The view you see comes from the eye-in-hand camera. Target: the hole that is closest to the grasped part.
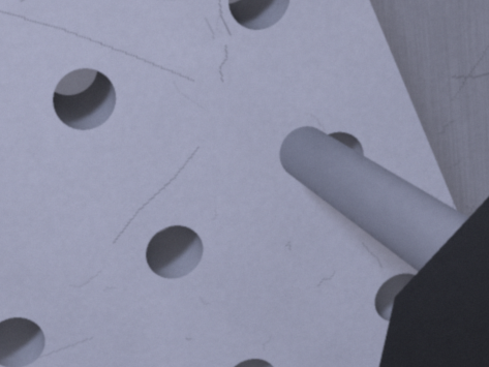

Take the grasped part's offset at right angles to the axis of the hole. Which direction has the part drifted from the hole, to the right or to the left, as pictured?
It has drifted to the left.
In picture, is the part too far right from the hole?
No
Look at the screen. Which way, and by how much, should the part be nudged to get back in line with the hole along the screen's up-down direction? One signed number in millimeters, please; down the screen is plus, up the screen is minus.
+3.0 mm
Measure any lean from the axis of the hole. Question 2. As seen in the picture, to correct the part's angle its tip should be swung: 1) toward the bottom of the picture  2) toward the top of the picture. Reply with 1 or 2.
2
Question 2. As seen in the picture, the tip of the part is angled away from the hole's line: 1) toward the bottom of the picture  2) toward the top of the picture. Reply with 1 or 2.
1
